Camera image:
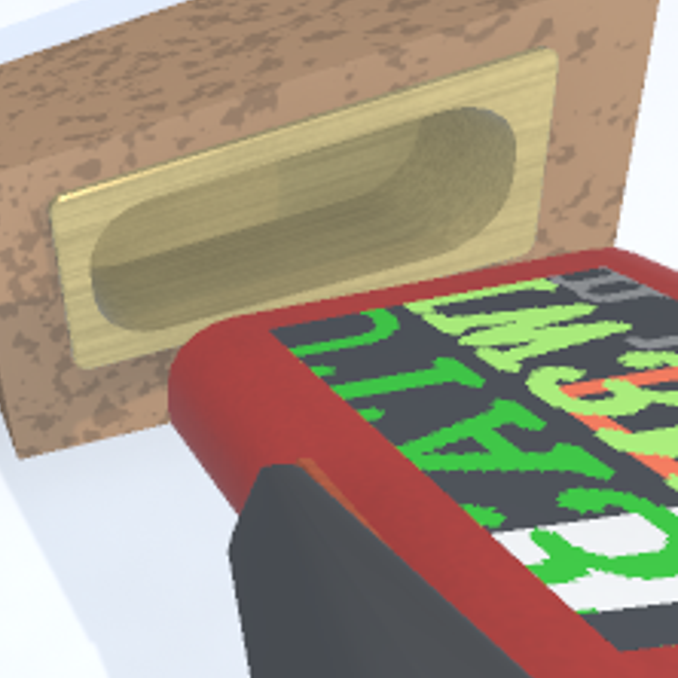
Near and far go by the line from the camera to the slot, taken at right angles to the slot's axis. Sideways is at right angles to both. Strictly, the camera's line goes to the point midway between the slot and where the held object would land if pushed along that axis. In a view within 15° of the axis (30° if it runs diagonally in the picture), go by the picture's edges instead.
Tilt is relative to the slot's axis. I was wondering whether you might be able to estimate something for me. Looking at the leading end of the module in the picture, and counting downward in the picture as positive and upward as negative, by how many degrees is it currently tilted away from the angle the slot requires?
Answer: +4°

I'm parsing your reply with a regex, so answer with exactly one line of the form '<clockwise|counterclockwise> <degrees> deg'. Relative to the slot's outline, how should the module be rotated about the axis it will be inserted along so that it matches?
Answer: counterclockwise 6 deg

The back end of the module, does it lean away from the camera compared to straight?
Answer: No

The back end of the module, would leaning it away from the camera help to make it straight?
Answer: Yes

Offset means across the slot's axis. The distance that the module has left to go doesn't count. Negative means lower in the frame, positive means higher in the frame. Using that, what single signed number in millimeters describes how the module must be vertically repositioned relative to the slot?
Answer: +2.4 mm

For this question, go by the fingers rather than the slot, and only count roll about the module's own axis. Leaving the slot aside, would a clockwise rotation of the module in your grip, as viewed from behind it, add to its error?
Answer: No
